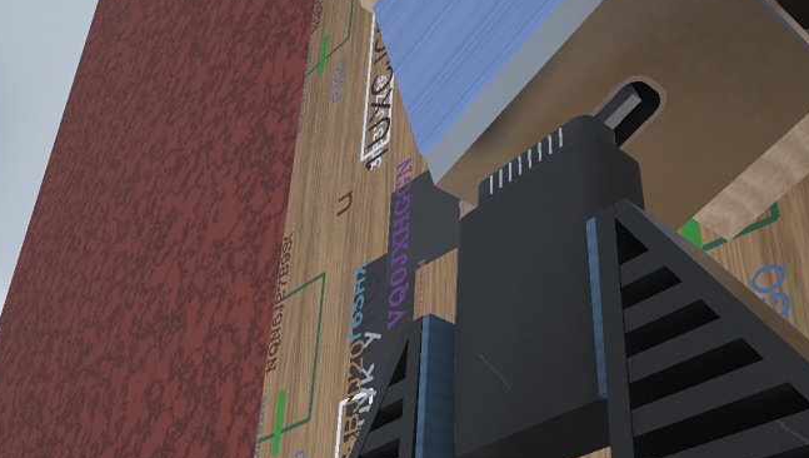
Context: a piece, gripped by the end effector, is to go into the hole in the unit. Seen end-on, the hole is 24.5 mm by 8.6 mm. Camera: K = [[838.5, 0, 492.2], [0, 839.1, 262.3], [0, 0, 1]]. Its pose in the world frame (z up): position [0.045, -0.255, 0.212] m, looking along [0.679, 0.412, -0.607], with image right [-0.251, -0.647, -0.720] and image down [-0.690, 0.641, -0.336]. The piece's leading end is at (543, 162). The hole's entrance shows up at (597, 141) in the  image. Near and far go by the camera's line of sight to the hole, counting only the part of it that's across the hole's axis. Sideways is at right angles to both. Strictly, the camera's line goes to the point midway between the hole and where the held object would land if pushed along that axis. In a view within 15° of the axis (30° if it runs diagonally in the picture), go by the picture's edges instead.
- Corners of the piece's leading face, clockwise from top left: (470, 187), (585, 108), (621, 134), (507, 208)

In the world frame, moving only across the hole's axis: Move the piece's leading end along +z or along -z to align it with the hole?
-z

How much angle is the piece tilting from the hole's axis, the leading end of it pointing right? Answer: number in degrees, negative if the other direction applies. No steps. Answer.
18

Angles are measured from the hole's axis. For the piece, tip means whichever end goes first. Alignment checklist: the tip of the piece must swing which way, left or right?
left

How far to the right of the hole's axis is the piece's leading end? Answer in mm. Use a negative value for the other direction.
-9

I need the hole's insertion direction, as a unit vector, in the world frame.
[1.00, 0.00, 0.00]

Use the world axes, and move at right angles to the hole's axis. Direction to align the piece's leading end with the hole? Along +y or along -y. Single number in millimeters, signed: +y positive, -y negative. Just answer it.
-4
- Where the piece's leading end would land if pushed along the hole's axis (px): (523, 121)
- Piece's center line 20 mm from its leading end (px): (548, 275)
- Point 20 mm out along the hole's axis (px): (643, 220)
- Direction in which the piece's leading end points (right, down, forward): [0.00, -0.83, 0.56]

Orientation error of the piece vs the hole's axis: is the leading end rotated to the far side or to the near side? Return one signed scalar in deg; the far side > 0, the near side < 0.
-4

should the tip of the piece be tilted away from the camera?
yes

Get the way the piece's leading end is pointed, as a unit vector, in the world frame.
[0.95, -0.30, -0.06]
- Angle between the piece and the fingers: 0°

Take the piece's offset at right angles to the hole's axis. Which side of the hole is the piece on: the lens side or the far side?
the lens side

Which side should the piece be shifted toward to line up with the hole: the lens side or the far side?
the far side
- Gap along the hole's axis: 10 mm
